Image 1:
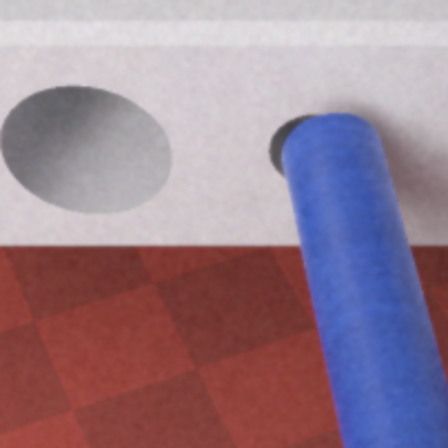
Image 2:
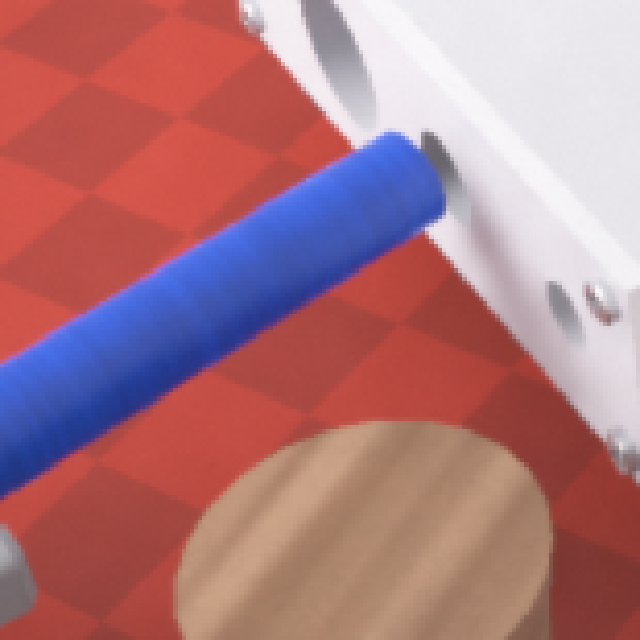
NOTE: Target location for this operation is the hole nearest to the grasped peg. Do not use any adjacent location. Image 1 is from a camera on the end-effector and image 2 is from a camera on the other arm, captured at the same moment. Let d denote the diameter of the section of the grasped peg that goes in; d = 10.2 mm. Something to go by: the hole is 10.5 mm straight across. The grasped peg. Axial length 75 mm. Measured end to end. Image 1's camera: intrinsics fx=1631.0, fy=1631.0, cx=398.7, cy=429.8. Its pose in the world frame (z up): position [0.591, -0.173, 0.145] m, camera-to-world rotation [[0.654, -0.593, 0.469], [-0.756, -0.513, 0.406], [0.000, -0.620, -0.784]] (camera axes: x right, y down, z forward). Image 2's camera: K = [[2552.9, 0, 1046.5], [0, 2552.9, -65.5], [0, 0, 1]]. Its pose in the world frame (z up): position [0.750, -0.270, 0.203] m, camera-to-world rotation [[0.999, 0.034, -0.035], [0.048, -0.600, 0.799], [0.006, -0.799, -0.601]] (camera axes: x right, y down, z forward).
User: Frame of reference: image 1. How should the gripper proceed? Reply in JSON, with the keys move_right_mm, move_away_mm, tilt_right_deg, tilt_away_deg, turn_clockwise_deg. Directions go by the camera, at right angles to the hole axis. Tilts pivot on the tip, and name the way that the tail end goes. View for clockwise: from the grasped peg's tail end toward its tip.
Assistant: {"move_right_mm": -1.3, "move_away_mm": 3.5, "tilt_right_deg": -11, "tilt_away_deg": 1, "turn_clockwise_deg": 0}

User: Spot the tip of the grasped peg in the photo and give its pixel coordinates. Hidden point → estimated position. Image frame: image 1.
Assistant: (331, 152)

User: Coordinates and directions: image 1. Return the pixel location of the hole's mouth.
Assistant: (319, 152)

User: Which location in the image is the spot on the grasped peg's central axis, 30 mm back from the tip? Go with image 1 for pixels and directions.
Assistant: (385, 373)

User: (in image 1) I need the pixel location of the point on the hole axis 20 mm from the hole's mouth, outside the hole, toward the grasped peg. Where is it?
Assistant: (312, 293)

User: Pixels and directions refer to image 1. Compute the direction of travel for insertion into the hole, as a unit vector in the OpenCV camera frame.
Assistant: [0.00, -0.78, 0.62]

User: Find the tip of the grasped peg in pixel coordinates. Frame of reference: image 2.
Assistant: (413, 175)

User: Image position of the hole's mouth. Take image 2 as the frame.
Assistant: (445, 177)

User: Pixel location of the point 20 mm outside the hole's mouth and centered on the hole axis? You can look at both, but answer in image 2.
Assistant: (257, 263)

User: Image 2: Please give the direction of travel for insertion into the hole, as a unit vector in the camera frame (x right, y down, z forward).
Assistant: [0.79, -0.37, 0.50]

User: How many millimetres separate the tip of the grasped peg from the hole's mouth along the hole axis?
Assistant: 3.8 mm

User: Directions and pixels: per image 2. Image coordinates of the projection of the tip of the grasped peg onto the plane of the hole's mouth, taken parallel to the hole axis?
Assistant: (448, 160)

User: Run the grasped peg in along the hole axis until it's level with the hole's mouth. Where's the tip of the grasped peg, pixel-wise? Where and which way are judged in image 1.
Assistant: (332, 127)
